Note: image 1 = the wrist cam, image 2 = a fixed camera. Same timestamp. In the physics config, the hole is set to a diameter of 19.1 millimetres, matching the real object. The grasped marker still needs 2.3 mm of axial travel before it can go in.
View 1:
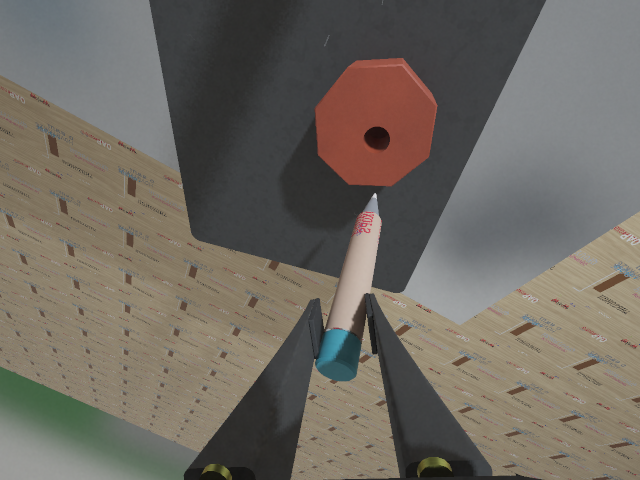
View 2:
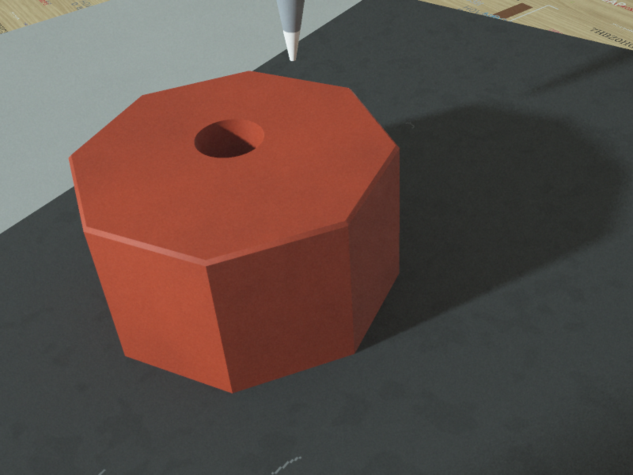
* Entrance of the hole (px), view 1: (376, 140)
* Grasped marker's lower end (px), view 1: (375, 194)
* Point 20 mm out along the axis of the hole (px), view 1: (374, 149)
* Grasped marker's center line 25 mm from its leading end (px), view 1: (371, 210)
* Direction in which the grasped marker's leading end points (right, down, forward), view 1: [0.26, -0.61, 0.75]
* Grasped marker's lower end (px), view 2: (292, 59)
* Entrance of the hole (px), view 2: (229, 137)
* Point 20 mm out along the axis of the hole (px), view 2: (218, 71)
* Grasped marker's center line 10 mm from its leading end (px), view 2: (291, 28)
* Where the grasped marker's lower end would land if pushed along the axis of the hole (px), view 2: (293, 66)
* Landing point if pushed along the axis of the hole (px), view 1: (375, 192)
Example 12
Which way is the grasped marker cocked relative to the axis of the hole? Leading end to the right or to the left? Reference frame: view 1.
Right
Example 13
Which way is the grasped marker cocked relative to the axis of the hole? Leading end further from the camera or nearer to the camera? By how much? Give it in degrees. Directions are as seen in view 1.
2° nearer
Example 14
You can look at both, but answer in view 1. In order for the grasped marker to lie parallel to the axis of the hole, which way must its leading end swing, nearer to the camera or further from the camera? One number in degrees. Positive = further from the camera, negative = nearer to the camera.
2
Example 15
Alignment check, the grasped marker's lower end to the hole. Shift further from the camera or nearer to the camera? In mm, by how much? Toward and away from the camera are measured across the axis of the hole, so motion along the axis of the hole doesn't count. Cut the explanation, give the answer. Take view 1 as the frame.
41.2 mm nearer
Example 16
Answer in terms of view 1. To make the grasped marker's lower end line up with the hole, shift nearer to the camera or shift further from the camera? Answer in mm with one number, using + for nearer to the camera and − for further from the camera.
41.2
